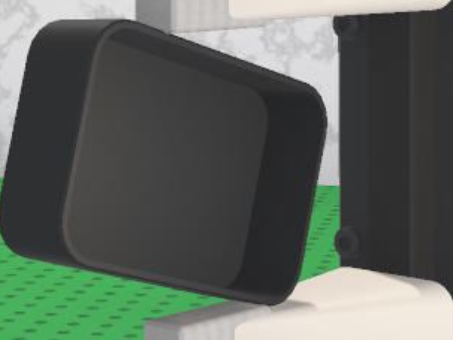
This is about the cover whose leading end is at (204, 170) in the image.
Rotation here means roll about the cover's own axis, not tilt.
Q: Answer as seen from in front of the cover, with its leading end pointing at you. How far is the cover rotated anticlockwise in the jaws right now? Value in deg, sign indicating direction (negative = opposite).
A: -17.8
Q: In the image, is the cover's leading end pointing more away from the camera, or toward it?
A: Toward
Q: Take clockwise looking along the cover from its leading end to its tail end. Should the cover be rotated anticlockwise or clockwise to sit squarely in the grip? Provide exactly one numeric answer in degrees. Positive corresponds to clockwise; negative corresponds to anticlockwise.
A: -17.8
